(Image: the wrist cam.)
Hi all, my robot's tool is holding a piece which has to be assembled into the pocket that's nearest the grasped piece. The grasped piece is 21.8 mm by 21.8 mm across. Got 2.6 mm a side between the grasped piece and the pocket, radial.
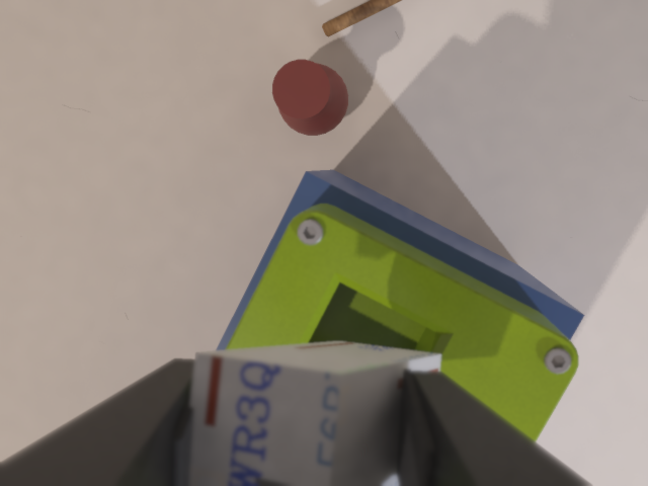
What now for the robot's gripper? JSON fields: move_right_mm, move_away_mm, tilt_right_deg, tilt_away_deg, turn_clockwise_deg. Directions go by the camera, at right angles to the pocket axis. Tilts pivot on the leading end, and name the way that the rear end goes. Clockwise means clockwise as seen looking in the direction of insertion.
{"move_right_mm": -5.0, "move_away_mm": -1.7, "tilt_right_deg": 18, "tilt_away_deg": 10, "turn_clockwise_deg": 24}
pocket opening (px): [363, 359]
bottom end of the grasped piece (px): [383, 401]
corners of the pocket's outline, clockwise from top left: [339, 283], [441, 336], [388, 434], [287, 382]
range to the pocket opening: 17.6 cm
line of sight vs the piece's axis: 19°
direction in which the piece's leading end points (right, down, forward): [0.38, 0.09, 0.92]
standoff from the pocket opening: 24.4 mm
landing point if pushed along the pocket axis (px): [384, 368]
